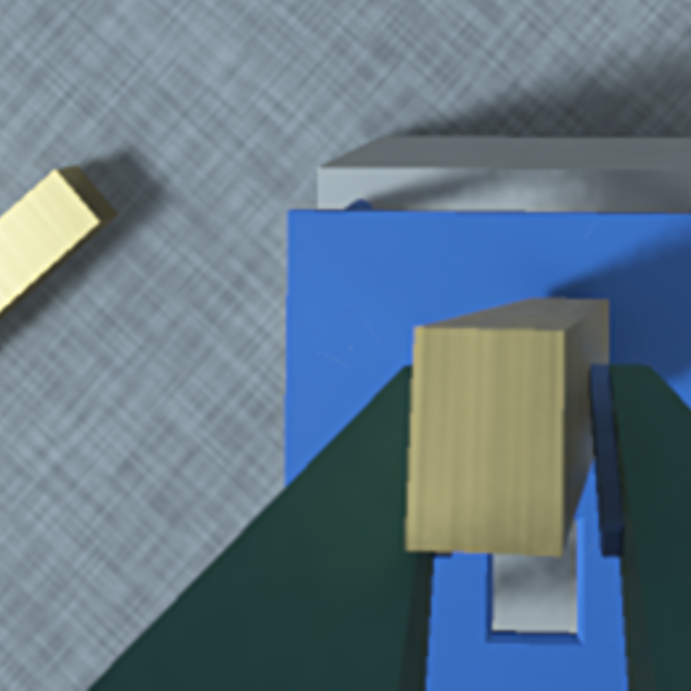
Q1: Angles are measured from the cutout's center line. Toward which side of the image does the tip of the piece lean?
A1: Right
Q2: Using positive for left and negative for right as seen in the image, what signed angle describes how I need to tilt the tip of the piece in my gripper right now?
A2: 4°
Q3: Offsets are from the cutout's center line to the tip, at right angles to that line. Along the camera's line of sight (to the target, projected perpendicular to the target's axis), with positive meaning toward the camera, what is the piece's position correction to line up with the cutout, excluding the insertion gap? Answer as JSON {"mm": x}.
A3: {"mm": -37}
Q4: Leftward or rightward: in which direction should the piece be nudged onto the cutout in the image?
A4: Leftward
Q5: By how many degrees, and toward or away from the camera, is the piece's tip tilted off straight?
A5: 11 degrees, away from the camera.
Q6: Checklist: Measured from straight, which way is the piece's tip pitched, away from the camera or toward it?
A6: The tip is pitched 11° away from the camera.
